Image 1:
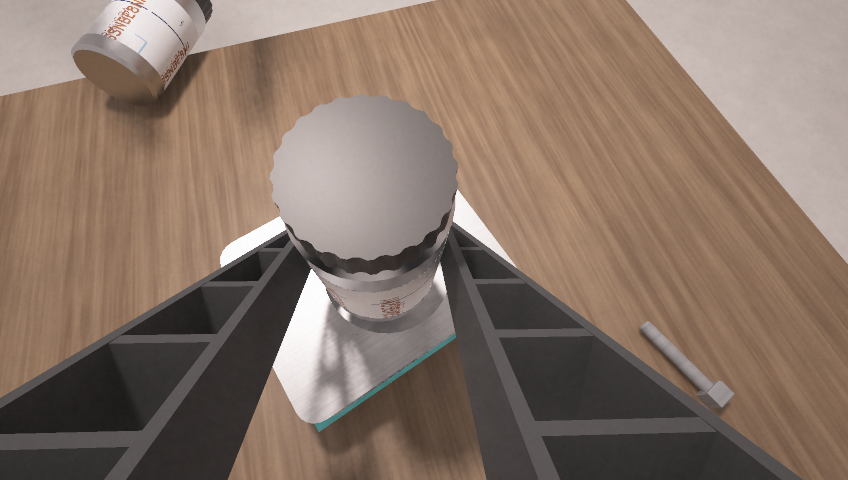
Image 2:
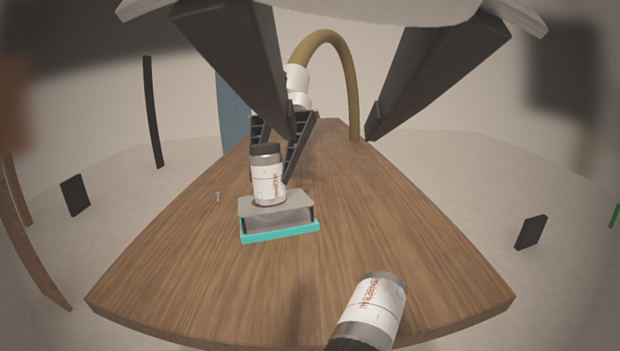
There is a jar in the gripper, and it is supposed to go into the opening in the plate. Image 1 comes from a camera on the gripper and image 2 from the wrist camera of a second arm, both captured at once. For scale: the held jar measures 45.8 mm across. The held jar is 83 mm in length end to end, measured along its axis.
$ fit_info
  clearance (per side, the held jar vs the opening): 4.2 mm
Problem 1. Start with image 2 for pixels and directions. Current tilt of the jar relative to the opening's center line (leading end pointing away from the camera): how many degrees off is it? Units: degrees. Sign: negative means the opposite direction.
0

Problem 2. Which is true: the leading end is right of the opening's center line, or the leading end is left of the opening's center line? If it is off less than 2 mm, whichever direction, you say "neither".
Right

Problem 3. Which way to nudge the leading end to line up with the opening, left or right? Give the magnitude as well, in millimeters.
Left, 3 mm

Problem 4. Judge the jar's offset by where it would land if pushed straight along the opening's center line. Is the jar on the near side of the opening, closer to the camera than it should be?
Yes

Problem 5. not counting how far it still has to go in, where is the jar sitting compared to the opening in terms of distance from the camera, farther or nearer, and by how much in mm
nearer, 1 mm
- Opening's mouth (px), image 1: [387, 268]
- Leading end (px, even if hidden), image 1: [380, 267]
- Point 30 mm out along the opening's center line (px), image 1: [385, 245]
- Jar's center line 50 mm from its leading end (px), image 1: [373, 223]
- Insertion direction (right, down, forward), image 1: [-0.04, 0.35, 0.94]
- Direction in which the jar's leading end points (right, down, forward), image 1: [-0.03, 0.35, 0.94]
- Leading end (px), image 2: [270, 200]
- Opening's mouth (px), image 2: [269, 200]
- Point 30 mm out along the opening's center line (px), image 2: [266, 181]
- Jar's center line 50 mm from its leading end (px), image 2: [266, 167]
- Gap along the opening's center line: 0 mm
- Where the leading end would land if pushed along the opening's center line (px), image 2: [270, 200]
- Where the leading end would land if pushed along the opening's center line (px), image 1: [380, 268]
